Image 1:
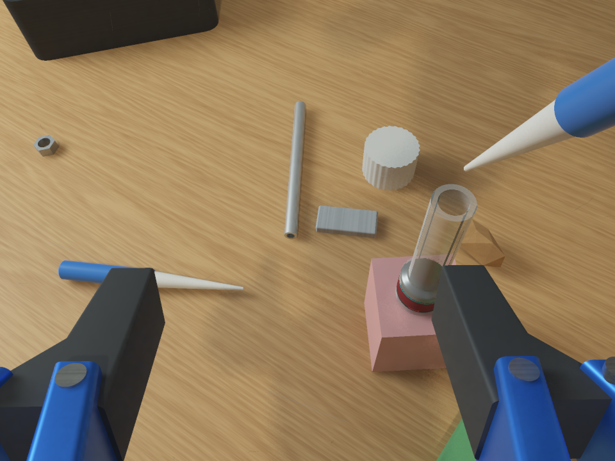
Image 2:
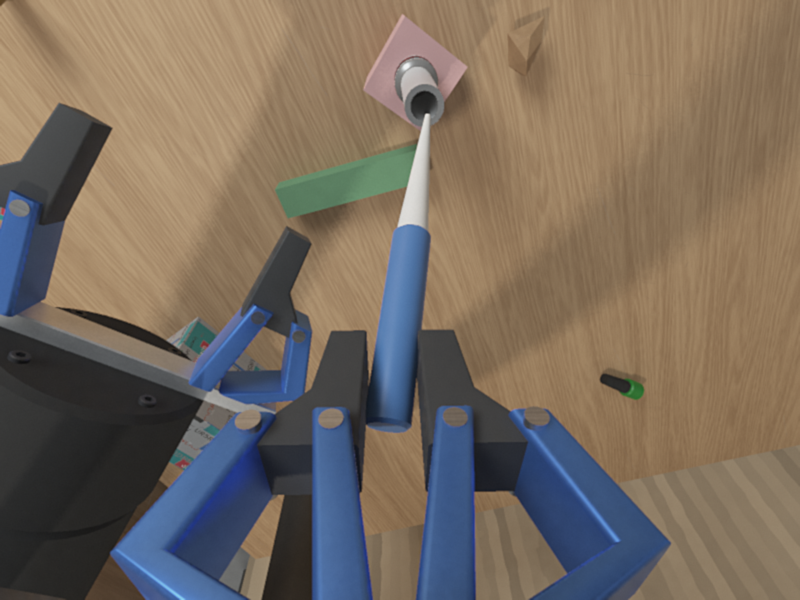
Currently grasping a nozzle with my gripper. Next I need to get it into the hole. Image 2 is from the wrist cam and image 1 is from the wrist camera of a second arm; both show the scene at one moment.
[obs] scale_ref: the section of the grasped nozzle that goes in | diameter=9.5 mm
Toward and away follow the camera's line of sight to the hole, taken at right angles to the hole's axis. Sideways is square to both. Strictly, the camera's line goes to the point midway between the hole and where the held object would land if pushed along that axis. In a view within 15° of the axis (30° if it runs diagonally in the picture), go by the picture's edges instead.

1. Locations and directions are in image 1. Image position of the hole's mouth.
(453, 202)

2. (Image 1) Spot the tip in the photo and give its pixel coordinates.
(466, 168)

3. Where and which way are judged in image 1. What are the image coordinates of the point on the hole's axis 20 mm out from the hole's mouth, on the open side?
(467, 165)

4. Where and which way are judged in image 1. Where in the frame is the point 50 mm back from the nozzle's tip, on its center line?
(567, 116)

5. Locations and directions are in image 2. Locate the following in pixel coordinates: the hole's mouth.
(424, 106)

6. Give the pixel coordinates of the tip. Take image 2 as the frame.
(427, 116)

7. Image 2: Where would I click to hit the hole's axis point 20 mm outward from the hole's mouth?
(428, 117)

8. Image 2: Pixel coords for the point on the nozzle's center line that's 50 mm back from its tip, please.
(413, 226)

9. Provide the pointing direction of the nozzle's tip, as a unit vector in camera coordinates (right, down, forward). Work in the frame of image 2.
[0.12, -0.87, 0.48]

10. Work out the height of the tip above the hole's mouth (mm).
18.3 mm

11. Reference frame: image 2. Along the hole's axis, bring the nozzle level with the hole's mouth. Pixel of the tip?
(424, 106)

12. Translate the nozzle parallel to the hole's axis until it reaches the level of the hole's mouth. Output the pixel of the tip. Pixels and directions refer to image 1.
(453, 202)

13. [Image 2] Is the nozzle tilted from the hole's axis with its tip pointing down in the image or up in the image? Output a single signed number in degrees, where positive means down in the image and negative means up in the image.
-26

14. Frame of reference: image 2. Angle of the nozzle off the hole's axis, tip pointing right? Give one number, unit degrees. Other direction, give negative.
+8

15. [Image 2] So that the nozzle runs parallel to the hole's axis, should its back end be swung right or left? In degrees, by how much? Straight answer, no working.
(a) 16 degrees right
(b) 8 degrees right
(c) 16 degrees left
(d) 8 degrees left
b

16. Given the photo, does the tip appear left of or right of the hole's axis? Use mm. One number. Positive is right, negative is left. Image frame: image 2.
0.0

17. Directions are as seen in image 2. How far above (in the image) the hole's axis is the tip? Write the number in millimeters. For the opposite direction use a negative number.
0.0
